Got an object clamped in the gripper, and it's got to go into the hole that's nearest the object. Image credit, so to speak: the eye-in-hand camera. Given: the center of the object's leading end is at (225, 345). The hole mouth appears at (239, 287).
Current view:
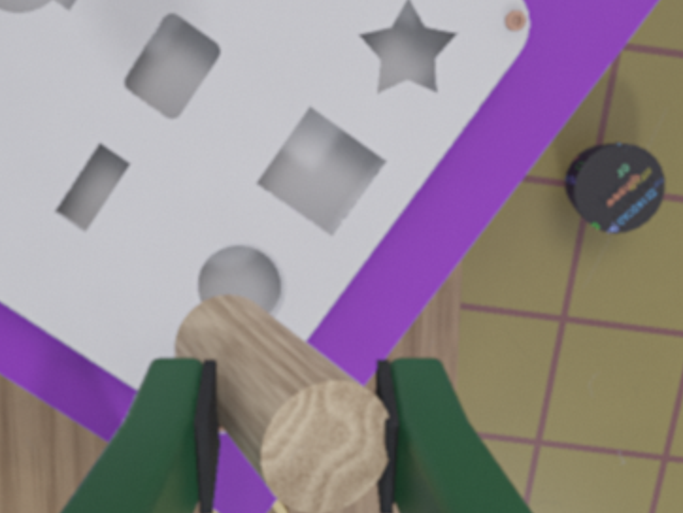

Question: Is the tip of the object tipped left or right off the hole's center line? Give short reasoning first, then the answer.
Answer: Tip at (225, 345)
50 mm back along its center line: (316, 436)
If it were straight, that would be at (200, 445)
The difference has a component of 114.5 px right
At about 6.55 px/mm, that's 114.5 / 6.55 = 17.5 mm
Its rear end leans asin(17.5 / 50) = 20° that way, so its tip points left
=> Left
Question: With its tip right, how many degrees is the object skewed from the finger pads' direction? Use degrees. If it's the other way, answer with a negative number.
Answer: -20
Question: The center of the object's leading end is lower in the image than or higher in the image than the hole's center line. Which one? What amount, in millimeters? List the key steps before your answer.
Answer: Tip at (225, 345), hole at (239, 287)
Gap along the axis ≈ 47.9 mm
Pushed straight in, it lands at (239, 287)
Its miss has a component of 0.3 px down in the image
Scale that way ≈ 3.84 px/mm
Offset = 0.3 / 3.84 = 0.1 mm
=> Lower, 0.1 mm
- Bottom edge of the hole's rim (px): (239, 327)
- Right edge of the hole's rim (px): (281, 287)
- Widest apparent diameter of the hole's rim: 85 px
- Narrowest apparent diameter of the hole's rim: 81 px
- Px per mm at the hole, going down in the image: 3.8
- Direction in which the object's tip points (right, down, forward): [-0.35, -0.22, 0.91]
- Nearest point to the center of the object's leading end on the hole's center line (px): (225, 344)
